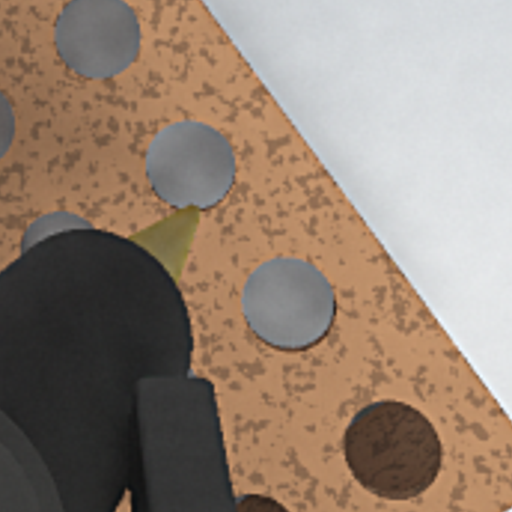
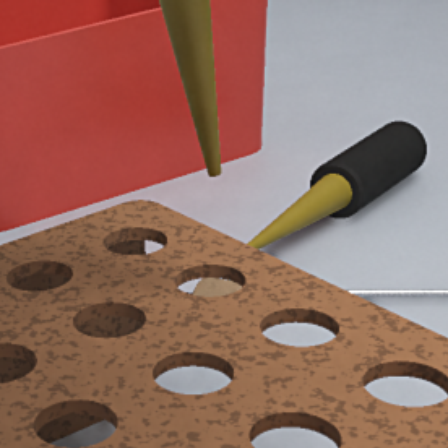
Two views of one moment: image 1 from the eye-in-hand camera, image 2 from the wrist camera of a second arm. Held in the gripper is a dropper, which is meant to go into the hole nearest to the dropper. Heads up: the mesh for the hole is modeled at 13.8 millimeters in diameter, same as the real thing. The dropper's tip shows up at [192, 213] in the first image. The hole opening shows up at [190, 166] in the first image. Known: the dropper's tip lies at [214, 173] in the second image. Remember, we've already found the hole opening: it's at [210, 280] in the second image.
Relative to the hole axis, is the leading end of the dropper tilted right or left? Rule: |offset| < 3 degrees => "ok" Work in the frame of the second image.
right
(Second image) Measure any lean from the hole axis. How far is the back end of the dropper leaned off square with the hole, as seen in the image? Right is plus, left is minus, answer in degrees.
-10°
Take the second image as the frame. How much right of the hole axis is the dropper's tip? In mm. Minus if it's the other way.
0.6
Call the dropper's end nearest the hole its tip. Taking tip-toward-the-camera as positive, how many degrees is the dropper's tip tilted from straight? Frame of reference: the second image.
-4 degrees
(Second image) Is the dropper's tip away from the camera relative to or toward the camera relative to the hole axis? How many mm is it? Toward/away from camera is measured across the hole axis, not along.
toward, 3.5 mm
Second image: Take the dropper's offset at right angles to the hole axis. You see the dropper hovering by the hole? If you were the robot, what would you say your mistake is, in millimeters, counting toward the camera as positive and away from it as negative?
+3.5 mm
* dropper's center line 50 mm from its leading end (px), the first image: [103, 318]
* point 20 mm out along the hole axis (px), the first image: [190, 183]
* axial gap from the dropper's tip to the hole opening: 23.5 mm
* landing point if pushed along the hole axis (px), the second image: [213, 288]
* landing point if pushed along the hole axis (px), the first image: [192, 189]
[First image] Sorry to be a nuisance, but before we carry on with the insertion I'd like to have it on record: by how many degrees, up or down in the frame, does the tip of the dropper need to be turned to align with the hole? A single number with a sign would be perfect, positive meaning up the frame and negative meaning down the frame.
-3°
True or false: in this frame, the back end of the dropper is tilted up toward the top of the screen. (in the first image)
False
